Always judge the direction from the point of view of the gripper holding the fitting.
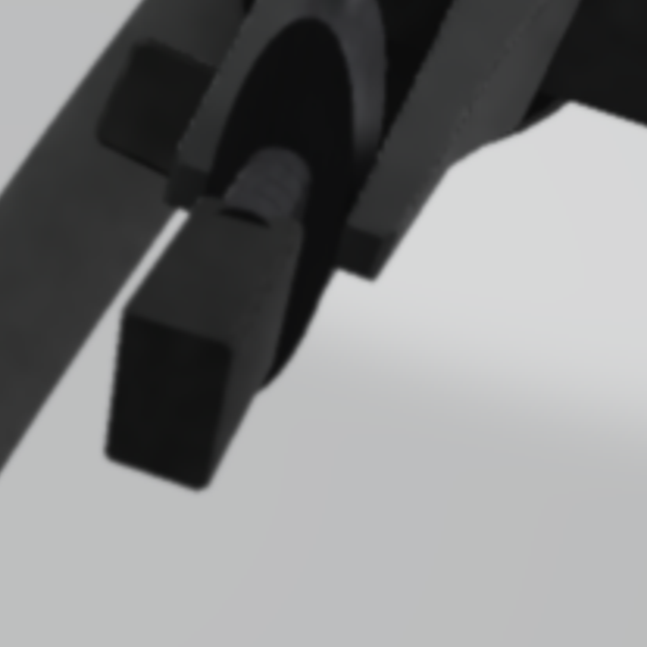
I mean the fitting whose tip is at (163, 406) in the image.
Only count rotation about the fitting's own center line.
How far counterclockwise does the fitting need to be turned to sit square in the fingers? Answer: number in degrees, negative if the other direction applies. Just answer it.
6
